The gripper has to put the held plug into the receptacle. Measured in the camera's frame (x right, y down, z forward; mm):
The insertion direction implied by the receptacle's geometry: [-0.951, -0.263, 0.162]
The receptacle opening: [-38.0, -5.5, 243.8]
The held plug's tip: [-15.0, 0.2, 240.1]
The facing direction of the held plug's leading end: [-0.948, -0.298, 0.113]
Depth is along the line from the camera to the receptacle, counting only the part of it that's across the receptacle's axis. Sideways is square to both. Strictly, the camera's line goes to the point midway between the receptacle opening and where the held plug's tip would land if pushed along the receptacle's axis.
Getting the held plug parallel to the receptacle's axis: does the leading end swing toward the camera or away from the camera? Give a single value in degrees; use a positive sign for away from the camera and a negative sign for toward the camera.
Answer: +3
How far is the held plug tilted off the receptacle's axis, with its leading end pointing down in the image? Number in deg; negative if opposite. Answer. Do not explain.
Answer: -2
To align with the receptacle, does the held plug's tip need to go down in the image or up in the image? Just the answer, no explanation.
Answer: Down
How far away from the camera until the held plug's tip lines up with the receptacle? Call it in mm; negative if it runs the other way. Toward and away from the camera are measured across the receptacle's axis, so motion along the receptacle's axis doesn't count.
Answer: 0
